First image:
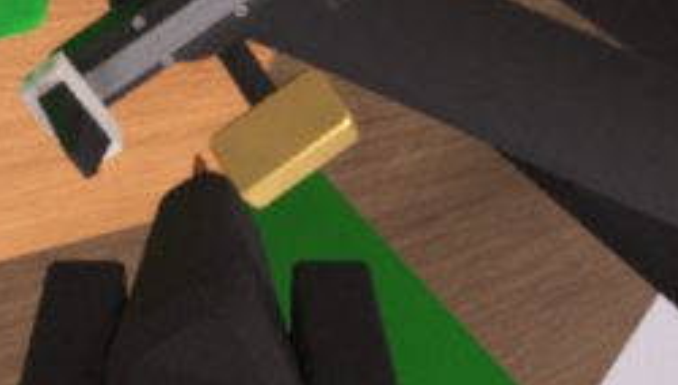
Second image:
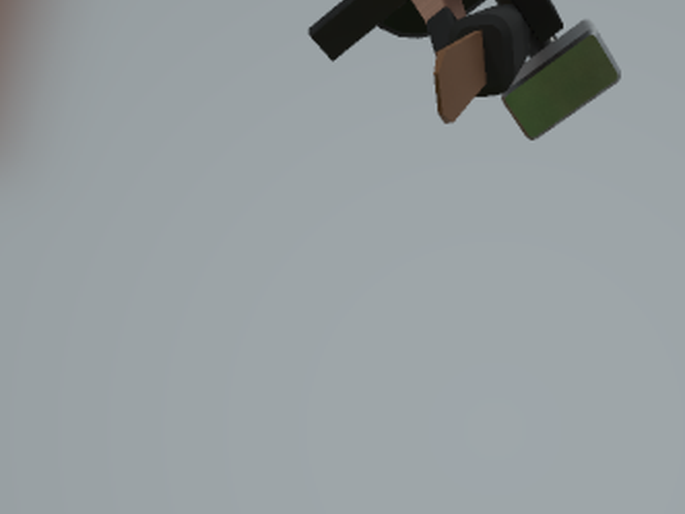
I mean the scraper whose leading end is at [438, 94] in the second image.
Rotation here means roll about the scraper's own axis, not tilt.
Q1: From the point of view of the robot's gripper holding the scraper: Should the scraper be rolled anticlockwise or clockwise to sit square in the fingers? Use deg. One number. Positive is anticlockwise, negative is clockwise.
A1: -29.7
